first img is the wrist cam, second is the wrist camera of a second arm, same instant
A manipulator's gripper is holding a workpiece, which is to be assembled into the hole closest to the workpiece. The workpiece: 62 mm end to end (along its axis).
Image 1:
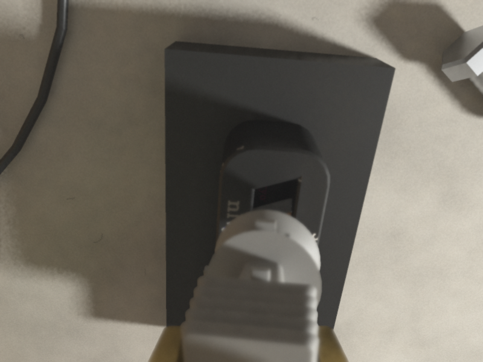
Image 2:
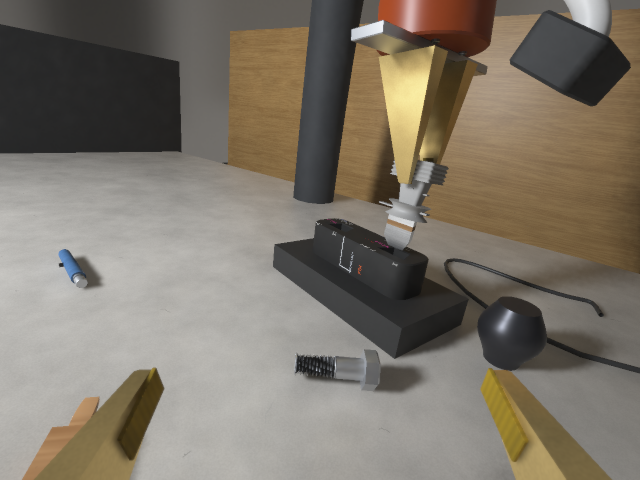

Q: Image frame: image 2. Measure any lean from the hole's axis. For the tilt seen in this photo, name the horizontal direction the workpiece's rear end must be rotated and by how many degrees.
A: Left, 4°
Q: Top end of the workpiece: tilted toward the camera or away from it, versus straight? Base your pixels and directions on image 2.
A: Away
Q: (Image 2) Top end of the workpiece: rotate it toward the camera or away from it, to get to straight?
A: Toward
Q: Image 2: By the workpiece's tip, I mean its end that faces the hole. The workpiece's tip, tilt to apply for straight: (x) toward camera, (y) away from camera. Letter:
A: y
